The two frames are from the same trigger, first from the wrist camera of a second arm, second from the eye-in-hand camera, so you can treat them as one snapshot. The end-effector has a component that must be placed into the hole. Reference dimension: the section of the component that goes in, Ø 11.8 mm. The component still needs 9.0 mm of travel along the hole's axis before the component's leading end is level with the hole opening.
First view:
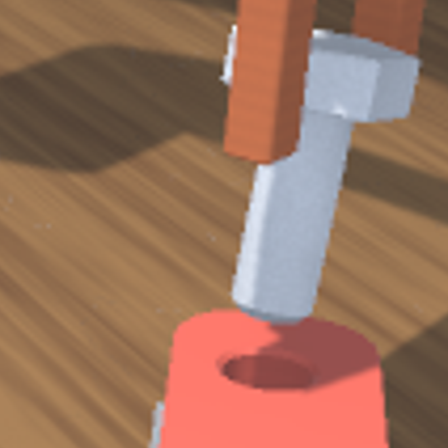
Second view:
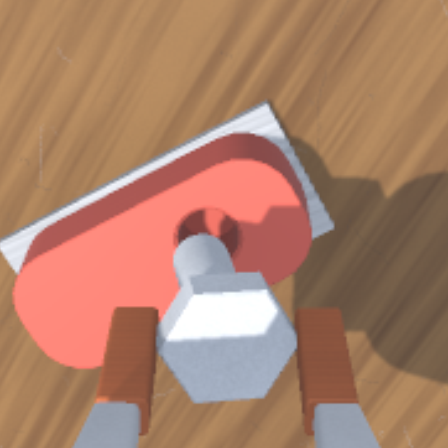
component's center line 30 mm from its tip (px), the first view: (313, 106)
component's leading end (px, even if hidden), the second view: (199, 256)
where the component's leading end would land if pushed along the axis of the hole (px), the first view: (262, 371)
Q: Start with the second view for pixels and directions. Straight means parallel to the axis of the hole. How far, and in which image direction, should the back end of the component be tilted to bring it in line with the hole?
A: 10° to the left
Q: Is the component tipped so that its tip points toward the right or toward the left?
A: Its tip points toward the left.
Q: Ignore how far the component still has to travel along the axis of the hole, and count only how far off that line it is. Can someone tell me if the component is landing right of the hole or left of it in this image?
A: It's landing left of it.
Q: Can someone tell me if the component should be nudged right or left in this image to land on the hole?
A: It should be nudged right.
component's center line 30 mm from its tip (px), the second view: (222, 325)
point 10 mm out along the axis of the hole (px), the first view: (276, 304)
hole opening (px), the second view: (208, 239)
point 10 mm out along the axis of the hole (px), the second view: (207, 258)
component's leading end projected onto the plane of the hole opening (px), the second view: (200, 239)
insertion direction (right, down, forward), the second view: [-0.03, -0.43, 0.90]
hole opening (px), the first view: (268, 368)
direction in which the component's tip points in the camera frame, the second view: [-0.19, -0.43, 0.88]
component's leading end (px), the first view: (269, 314)
